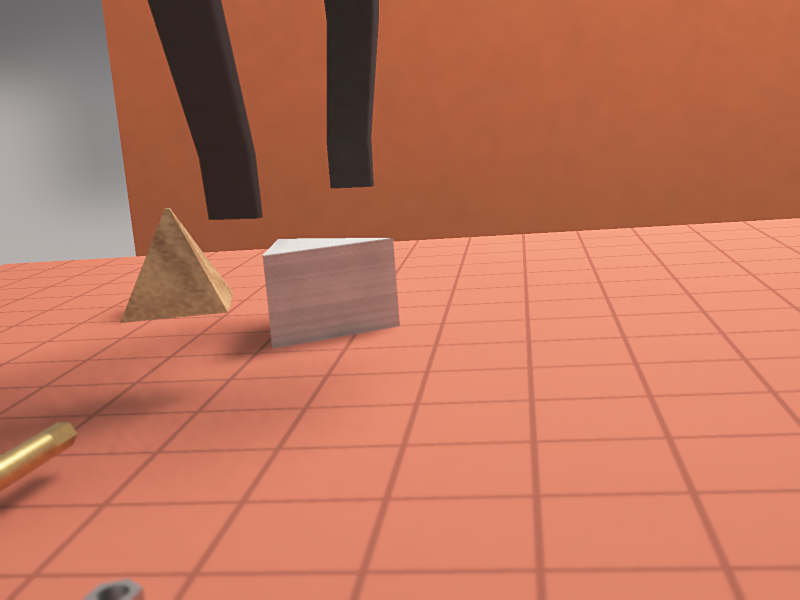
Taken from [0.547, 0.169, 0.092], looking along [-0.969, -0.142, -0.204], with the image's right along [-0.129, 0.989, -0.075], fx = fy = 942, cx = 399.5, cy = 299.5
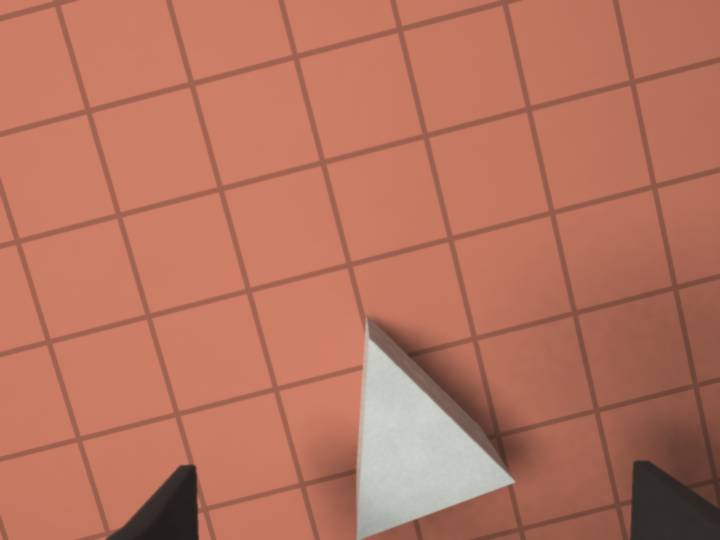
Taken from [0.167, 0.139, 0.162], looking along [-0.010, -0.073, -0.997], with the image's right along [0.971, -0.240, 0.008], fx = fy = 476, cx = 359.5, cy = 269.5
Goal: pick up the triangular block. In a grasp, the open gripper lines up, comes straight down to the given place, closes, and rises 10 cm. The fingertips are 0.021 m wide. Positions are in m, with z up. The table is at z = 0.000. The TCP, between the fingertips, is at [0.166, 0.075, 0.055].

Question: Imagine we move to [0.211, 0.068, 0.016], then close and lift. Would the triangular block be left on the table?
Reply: Yes
